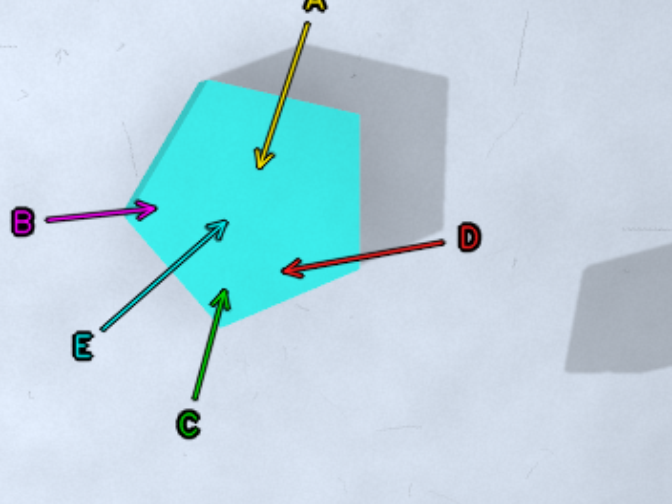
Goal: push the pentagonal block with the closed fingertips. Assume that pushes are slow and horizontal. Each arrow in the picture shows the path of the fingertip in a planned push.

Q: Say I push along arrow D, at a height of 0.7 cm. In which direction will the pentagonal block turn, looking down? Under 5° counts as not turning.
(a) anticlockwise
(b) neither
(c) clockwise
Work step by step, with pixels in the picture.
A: The push goes from (442, 242) to (284, 271).
In the picture, it goes mostly left.
The center of mass is at (248, 202).
The push's line passes below the center of mass.
Pushing left, below the center of mass, turns it clockwise.
Answer: c
